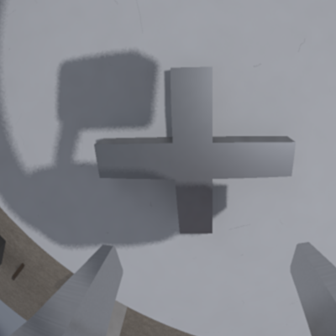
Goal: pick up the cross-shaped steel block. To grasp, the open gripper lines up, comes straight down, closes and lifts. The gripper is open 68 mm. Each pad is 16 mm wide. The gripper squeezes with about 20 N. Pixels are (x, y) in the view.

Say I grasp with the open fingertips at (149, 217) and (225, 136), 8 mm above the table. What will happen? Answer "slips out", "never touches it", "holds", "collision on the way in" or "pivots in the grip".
collision on the way in
